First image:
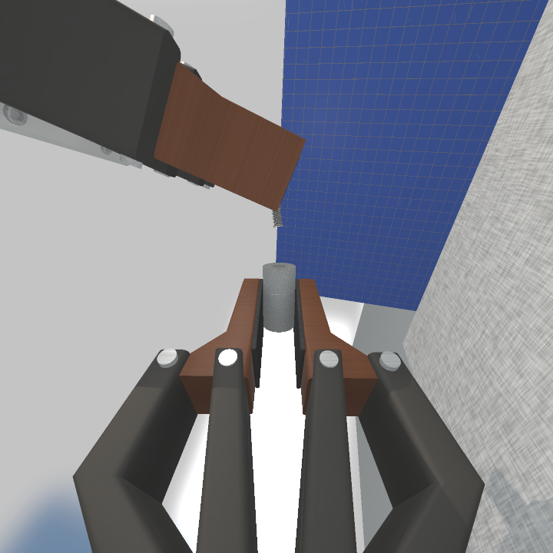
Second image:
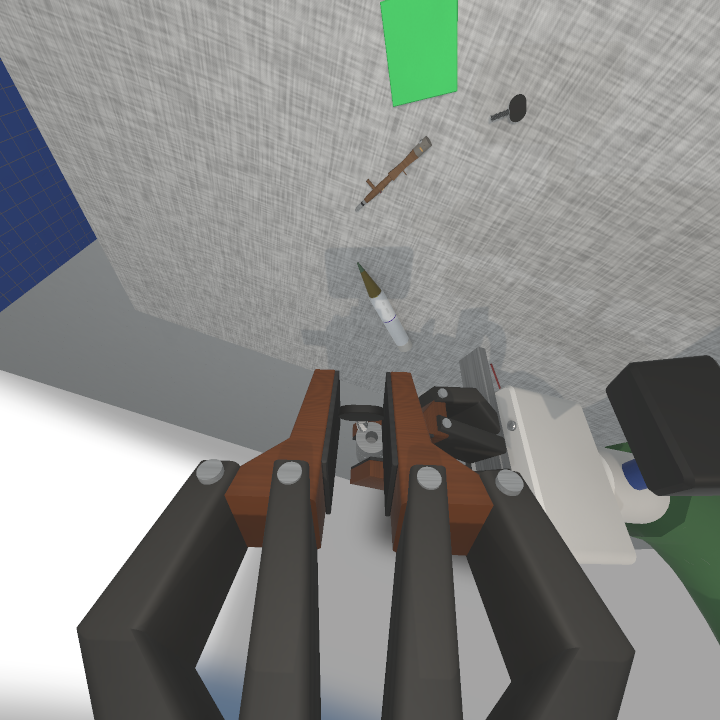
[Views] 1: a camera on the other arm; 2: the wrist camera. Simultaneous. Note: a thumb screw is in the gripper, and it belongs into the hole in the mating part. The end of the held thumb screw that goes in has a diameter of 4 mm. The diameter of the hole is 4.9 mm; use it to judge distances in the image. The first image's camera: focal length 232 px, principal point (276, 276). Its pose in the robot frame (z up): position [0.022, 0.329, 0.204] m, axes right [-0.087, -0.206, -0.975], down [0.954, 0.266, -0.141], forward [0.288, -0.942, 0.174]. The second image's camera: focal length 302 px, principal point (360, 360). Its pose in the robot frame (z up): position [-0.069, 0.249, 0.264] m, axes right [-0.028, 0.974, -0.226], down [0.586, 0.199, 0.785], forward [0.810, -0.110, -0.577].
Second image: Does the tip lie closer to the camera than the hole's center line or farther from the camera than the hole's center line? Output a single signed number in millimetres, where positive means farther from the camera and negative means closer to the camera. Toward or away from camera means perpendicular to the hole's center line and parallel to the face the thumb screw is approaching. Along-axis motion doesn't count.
-1

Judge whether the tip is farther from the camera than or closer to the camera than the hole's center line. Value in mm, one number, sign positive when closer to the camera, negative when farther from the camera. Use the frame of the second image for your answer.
1

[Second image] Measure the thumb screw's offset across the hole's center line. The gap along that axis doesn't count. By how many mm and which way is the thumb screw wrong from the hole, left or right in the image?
4 mm left

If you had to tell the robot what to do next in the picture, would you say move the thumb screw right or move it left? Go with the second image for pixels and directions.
I'd say move it right.

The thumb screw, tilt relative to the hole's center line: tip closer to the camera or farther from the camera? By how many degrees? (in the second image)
Farther, 6°
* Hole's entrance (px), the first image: (279, 266)
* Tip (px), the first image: (278, 226)
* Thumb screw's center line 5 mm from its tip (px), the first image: (276, 212)
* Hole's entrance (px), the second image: (371, 437)
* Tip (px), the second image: (362, 426)
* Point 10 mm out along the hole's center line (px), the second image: (372, 428)
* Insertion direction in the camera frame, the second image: [-0.01, 0.52, 0.85]
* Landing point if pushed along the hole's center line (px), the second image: (361, 438)
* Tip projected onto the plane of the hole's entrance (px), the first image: (277, 263)

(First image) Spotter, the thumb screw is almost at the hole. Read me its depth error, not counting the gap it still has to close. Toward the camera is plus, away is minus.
-4 mm

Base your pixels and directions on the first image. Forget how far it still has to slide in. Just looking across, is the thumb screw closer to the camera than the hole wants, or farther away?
farther away
